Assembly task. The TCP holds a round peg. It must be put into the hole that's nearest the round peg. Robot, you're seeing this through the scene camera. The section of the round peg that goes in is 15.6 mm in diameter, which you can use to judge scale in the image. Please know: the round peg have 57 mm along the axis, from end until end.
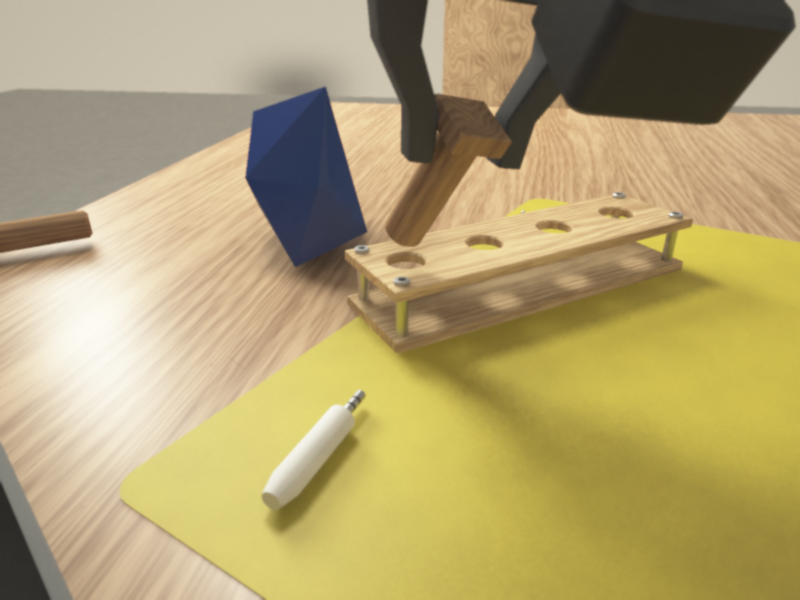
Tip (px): [401, 235]
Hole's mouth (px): [406, 260]
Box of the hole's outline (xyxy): [387, 252, 425, 268]
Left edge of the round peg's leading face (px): [387, 230]
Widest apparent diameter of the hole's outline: 39 px
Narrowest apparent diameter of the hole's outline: 16 px
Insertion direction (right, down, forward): [0.01, 0.88, 0.47]
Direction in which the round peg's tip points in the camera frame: [-0.41, 0.60, 0.69]
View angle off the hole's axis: 66°
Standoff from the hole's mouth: 13.4 mm
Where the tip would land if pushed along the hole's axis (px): [401, 266]
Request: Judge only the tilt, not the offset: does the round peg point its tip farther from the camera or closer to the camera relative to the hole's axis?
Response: Farther
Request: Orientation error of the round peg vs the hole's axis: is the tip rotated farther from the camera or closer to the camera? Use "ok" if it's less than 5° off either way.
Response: Farther
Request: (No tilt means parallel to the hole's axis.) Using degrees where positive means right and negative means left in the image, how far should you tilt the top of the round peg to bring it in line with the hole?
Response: -25°
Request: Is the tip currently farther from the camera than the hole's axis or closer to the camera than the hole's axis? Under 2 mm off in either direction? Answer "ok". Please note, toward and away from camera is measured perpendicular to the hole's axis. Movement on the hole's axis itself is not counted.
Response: Closer
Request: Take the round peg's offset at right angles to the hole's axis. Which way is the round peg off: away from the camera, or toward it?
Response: toward
